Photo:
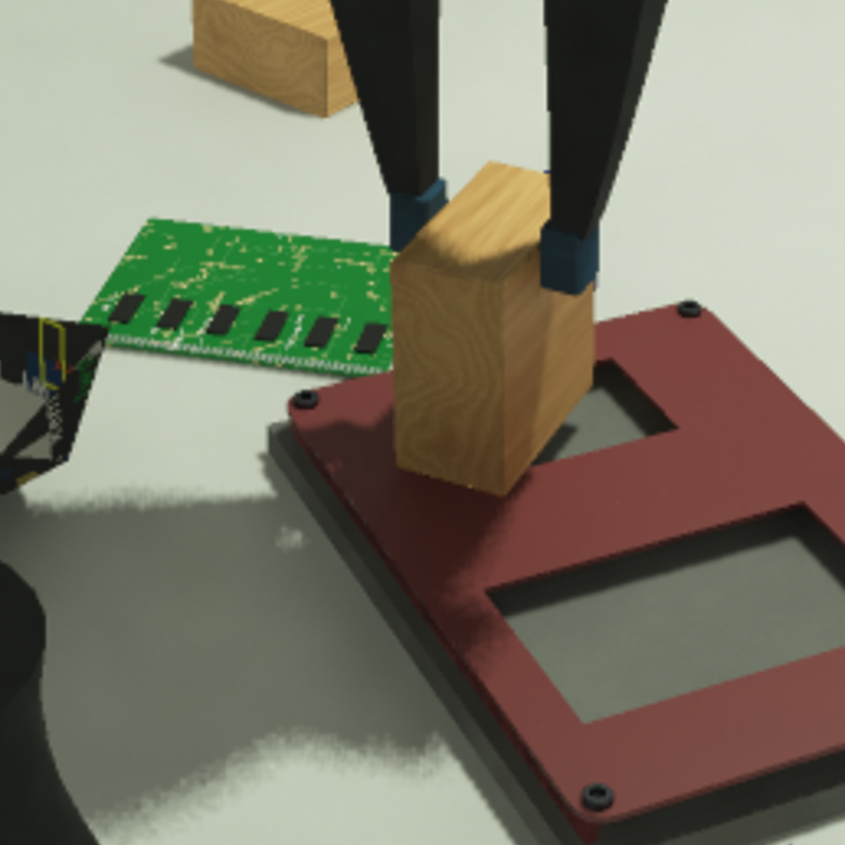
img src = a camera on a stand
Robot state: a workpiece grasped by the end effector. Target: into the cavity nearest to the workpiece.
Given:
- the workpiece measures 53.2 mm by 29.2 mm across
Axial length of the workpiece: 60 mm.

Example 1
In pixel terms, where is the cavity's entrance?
(538, 418)
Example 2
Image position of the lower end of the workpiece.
(496, 427)
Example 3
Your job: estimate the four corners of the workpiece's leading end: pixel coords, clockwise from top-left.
(491, 362), (588, 387), (502, 496), (400, 468)
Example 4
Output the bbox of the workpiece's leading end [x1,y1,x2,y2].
[400, 362, 588, 496]
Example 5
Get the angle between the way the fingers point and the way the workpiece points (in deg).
0°
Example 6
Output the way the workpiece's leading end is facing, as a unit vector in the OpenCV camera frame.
[0.01, 0.88, 0.48]
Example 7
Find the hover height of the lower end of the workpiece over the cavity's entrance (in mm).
1.1 mm
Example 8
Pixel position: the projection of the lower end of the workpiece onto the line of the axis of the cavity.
(538, 415)
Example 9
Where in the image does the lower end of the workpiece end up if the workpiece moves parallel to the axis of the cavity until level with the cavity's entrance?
(496, 430)
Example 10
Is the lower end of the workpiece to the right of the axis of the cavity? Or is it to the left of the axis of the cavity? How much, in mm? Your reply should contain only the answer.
Left, 10.4 mm
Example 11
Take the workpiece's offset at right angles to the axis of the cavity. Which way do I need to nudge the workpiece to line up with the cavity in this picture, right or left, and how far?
Right, 10.4 mm
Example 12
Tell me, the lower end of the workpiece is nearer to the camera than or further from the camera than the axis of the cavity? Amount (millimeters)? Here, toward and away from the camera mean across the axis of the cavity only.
Nearer, 5.7 mm
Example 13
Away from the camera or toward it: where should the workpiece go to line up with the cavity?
Away from it
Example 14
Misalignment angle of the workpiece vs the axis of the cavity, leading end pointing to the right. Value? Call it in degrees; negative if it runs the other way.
1
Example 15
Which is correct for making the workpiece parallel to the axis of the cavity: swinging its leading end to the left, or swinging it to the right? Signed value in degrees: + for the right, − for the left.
-1
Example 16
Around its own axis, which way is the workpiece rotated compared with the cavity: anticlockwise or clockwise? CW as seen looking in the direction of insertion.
Anticlockwise
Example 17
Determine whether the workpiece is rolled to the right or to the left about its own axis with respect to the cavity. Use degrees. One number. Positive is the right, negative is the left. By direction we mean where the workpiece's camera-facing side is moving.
40
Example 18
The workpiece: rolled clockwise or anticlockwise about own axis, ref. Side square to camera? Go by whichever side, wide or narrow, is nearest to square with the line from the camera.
Clockwise
